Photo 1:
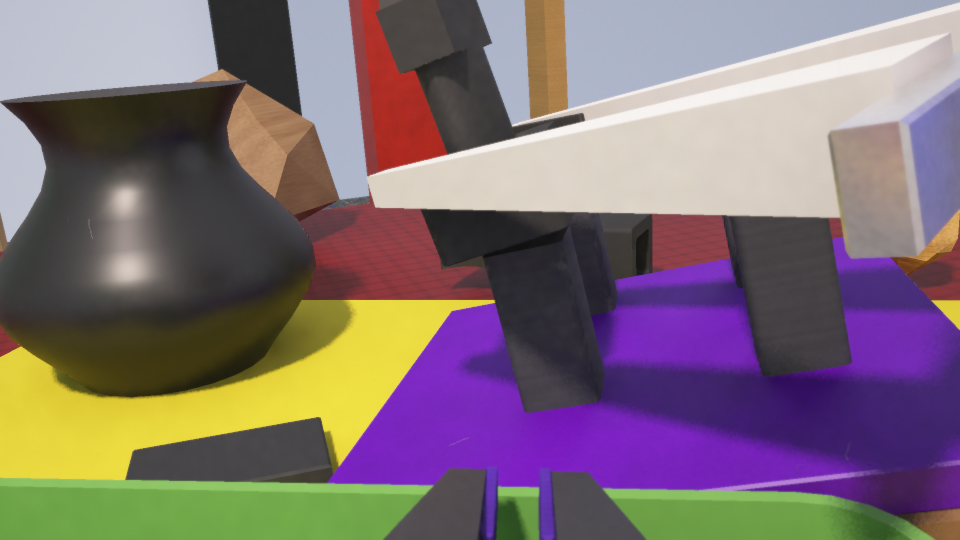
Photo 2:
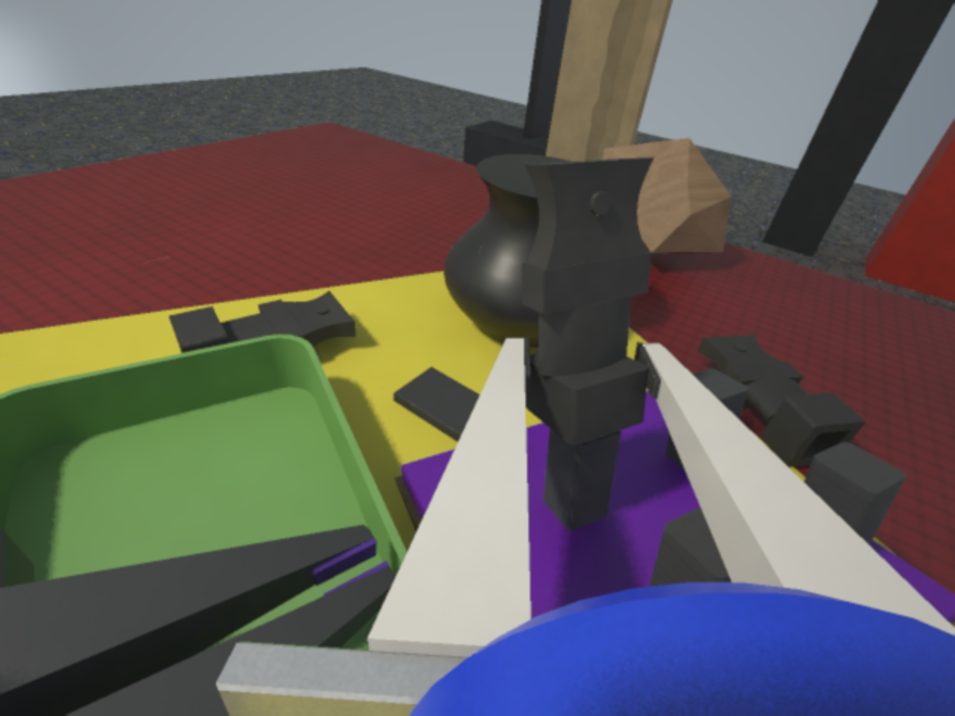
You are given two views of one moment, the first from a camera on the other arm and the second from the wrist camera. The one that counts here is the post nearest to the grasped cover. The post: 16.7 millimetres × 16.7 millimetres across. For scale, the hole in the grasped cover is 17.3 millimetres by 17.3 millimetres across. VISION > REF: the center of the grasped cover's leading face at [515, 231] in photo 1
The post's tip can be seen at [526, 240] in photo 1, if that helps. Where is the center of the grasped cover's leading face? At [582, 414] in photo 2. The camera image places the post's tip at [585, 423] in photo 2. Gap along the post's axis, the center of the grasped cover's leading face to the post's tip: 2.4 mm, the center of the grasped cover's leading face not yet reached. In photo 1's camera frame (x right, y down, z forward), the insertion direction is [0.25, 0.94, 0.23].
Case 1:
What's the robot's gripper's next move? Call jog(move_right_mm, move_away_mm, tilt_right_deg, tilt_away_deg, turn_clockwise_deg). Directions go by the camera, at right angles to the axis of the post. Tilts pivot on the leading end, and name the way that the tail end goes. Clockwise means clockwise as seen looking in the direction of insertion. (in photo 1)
jog(1.9, -0.4, 6, 0, 0)
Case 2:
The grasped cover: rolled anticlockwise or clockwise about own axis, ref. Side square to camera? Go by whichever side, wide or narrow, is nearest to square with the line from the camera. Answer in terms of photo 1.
Clockwise
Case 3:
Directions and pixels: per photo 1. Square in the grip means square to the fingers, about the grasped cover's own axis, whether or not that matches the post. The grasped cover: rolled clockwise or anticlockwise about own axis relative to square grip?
Anticlockwise
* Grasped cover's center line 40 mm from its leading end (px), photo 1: [445, 45]
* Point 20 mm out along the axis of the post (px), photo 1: [503, 146]
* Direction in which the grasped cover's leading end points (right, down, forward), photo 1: [0.36, 0.91, 0.22]
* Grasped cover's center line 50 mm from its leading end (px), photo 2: [587, 253]
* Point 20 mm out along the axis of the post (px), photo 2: [592, 367]
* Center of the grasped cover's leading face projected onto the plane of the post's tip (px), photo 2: [581, 420]
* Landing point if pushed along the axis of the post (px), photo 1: [518, 241]
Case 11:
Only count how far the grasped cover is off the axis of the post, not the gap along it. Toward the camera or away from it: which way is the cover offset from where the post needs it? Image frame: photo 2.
Away
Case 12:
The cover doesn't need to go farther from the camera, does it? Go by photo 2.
No, it doesn't.
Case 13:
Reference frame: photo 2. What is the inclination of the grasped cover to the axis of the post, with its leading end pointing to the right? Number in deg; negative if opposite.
+5
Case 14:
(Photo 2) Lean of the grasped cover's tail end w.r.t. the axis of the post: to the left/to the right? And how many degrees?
Left, 5°
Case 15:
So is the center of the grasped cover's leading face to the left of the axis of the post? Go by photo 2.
Yes
